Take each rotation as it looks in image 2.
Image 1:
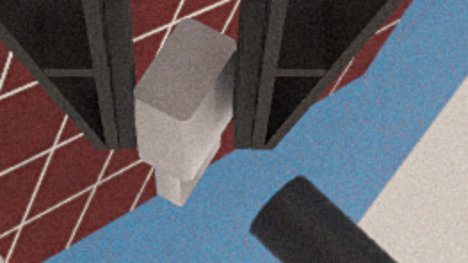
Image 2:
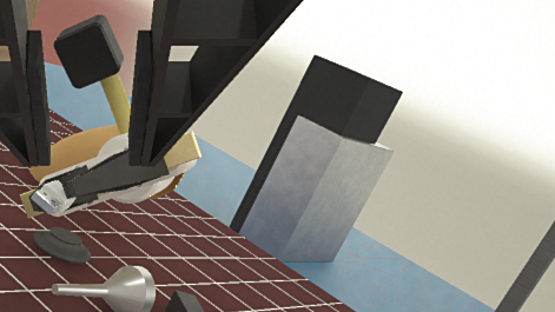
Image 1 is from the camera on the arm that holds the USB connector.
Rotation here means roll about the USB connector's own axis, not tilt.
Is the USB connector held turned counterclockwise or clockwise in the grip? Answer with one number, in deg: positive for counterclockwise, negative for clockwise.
+30.1
